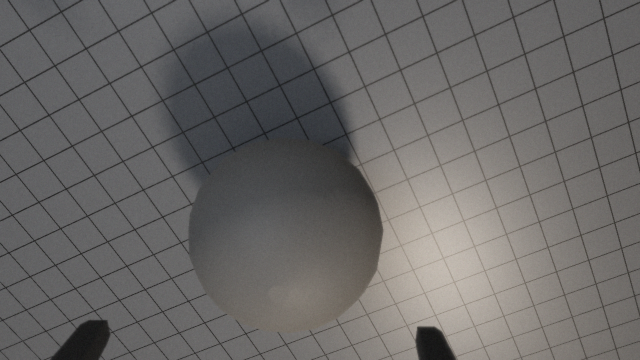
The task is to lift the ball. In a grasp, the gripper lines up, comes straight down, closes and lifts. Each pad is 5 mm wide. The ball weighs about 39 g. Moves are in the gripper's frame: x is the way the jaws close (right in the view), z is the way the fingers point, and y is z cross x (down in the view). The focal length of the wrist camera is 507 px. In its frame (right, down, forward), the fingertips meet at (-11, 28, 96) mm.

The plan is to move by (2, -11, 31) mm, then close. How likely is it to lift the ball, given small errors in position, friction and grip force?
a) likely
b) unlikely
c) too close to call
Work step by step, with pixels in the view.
Open fingertips: (159, 198) and (407, 204)
Their height above the table: 33 mm
Way in: clear.
The fingers overlap it by 13 mm from their tips.
They meet a corner or a slope.
That's too steep for friction to hold.
Answer: b
